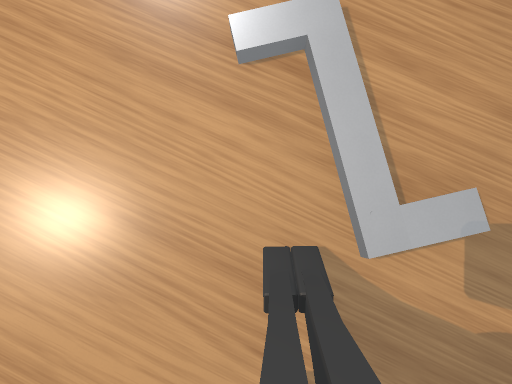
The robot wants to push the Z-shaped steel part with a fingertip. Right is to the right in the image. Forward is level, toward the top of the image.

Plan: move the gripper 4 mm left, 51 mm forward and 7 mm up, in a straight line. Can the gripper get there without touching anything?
Yes.

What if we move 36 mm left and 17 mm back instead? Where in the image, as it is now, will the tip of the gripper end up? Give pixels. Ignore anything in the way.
(198, 299)
